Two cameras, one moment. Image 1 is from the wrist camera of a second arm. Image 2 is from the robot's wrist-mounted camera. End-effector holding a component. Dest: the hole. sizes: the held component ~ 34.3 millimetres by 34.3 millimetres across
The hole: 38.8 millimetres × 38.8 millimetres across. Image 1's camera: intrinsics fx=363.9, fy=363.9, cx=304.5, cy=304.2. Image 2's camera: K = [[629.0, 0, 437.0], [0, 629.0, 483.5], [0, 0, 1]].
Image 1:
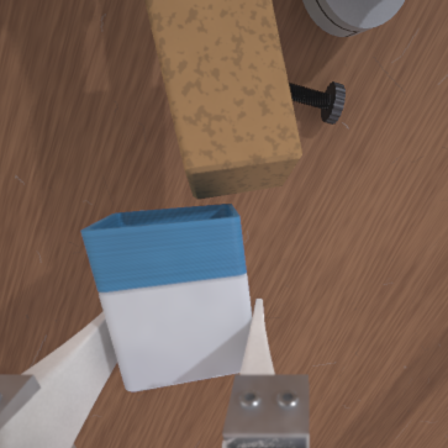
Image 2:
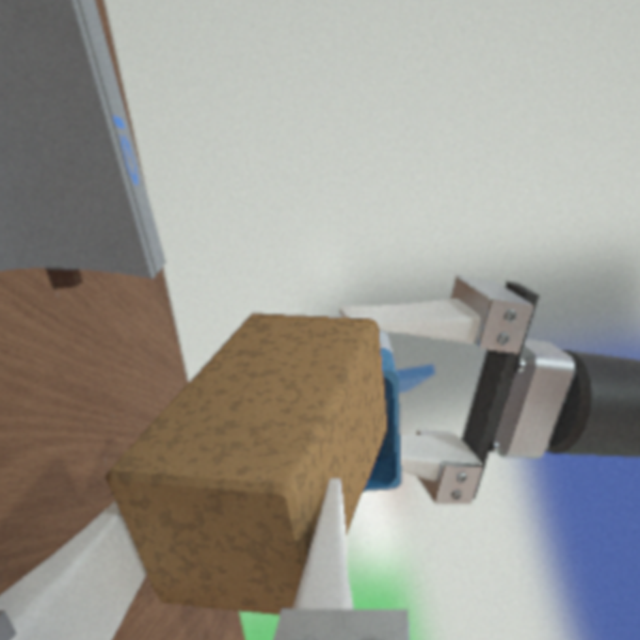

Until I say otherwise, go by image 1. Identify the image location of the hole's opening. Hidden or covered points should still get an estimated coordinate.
(169, 214)
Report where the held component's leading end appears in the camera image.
(243, 181)
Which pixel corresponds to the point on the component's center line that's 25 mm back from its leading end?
(226, 102)
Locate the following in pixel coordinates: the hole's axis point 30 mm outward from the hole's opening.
(149, 109)
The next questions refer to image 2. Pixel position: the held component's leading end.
(321, 374)
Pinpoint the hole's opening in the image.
(331, 438)
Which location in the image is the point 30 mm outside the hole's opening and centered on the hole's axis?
(333, 494)
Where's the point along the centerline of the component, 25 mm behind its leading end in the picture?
(291, 424)
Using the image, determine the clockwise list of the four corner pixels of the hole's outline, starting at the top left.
(255, 383), (393, 374), (397, 485), (275, 496)
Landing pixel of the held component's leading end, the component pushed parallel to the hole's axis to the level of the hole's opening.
(321, 361)
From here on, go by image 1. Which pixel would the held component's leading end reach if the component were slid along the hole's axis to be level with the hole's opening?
(246, 207)
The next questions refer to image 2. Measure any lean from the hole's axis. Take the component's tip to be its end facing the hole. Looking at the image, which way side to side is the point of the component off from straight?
Right
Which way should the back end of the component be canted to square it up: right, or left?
It should be canted right.
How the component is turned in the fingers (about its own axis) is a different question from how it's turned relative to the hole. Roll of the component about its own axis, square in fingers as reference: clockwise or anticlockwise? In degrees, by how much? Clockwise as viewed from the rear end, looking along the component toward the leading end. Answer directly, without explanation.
1° anticlockwise
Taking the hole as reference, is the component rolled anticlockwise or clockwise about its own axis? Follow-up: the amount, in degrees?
1° anticlockwise
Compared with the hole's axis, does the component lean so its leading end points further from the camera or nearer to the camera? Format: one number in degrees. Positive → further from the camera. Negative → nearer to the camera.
-6
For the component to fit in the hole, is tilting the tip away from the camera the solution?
Yes
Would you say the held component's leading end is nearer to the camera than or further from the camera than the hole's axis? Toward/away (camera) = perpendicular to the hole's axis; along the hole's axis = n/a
nearer
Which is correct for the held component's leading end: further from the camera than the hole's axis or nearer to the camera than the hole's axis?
nearer
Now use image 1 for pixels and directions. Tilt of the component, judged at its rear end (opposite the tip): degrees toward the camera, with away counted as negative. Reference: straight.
-17°
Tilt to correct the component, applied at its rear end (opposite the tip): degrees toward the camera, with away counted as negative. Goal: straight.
17°
